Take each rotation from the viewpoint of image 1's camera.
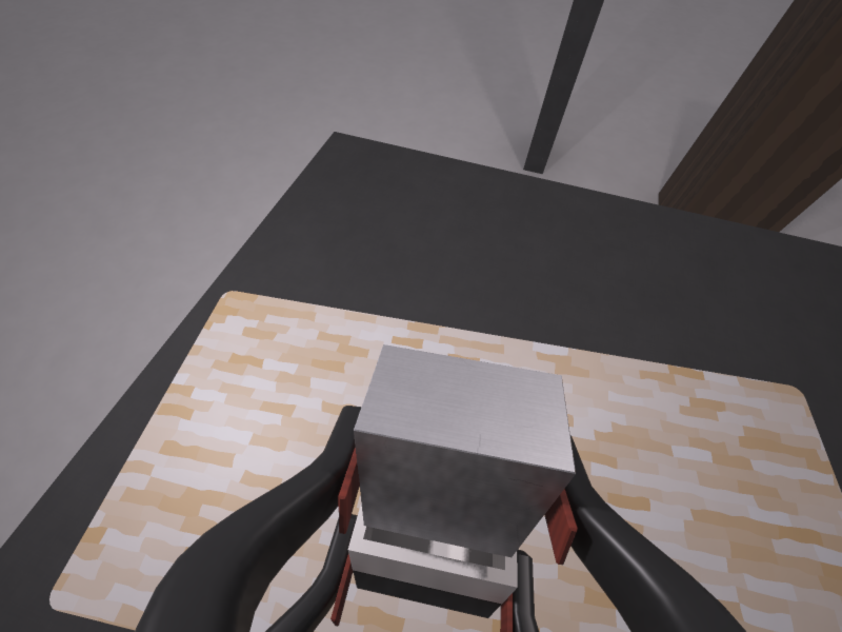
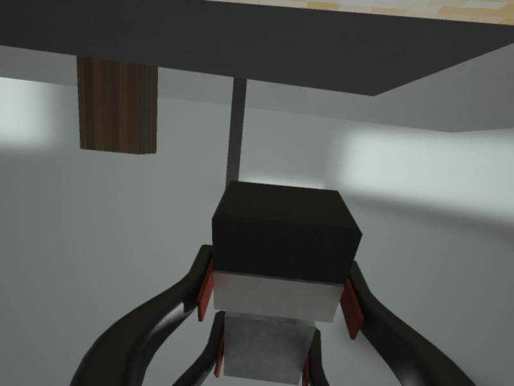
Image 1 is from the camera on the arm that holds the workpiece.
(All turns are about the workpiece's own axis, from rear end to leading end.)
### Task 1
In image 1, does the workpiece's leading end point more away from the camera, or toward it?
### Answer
away

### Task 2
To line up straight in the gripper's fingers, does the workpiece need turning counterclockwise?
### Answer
yes

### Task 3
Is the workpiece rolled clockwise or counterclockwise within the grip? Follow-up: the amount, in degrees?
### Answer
4° clockwise
